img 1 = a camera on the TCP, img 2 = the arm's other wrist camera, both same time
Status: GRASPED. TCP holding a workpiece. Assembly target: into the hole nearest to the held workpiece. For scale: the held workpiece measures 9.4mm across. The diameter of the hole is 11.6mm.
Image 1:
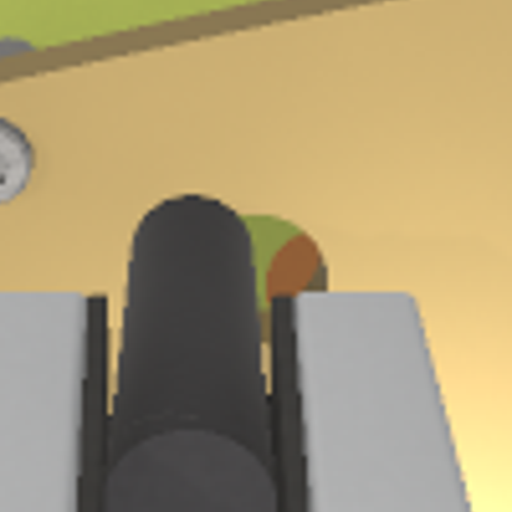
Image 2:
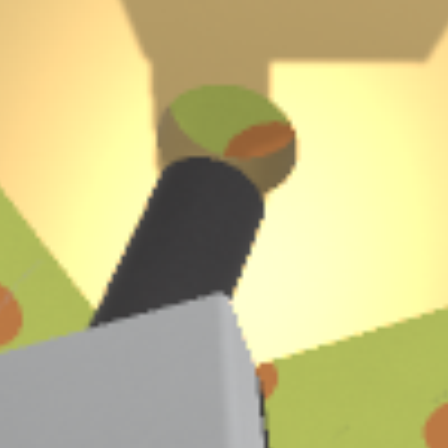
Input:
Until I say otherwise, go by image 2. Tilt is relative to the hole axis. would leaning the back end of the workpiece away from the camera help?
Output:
no
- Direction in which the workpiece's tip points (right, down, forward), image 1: [0.02, -0.35, 0.94]
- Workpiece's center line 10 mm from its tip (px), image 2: [175, 282]
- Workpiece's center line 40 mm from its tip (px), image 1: [189, 480]
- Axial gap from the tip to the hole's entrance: 0.8 mm
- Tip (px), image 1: [191, 253]
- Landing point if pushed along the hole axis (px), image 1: [191, 248]
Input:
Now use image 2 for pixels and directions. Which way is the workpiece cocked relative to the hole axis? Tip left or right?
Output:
Right
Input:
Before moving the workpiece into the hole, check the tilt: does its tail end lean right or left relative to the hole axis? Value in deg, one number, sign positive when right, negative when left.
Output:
-7
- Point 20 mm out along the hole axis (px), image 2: [187, 307]
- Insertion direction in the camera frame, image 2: [0.20, -0.70, 0.69]
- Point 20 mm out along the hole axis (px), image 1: [266, 416]
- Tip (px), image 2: [210, 200]
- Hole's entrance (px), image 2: [227, 143]
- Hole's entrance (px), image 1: [253, 281]
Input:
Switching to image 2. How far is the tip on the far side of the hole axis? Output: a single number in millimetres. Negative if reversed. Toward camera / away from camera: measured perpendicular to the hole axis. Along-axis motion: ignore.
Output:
5.6
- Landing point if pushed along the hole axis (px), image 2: [211, 194]
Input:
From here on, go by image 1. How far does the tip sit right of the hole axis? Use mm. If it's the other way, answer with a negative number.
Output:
-4.6
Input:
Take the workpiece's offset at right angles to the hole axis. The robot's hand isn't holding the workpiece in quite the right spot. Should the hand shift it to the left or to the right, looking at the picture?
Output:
It should shift it to the right.
